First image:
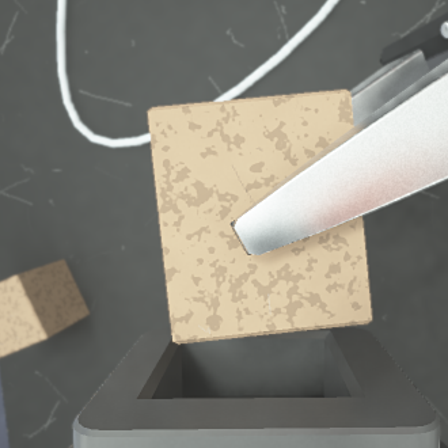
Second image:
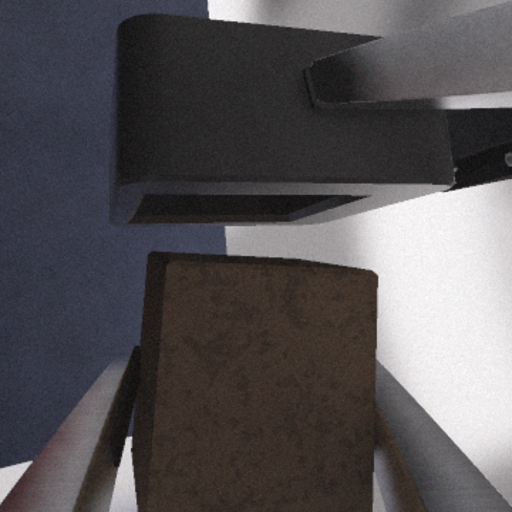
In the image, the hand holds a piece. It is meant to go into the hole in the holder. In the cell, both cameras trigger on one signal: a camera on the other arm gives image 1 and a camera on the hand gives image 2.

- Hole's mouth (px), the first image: (252, 357)
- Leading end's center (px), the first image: (270, 316)
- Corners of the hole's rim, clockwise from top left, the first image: (181, 332), (324, 332), (354, 393), (148, 394)
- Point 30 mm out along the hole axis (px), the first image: (252, 243)
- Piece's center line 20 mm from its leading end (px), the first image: (262, 237)
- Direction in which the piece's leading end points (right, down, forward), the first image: [0.10, 0.99, 0.04]
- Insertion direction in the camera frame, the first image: [0.00, 0.99, 0.11]
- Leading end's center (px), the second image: (248, 259)
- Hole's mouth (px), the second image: (233, 211)
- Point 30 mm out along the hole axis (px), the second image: (238, 341)
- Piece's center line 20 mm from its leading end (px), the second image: (242, 350)
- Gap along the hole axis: 11.6 mm
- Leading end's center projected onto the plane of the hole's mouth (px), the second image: (245, 208)
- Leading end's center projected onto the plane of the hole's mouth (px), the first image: (270, 360)
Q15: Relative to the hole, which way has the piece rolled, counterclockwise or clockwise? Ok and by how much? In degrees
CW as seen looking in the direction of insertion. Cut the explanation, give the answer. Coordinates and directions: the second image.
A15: Counterclockwise, 0.4°
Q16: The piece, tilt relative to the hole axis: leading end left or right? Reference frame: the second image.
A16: Right
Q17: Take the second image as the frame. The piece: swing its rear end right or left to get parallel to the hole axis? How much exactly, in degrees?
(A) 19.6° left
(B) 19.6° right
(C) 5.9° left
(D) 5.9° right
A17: D
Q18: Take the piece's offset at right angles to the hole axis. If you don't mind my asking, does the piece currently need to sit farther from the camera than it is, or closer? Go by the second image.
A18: farther
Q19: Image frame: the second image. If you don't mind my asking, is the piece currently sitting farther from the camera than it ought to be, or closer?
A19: closer
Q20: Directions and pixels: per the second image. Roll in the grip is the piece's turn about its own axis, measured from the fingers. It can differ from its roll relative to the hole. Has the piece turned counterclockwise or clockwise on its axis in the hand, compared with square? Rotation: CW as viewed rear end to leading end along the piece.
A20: Clockwise
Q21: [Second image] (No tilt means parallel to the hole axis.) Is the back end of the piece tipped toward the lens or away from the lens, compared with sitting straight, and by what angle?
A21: Away from the lens, 4.5°
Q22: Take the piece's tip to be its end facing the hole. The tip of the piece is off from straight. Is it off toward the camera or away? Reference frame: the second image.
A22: toward
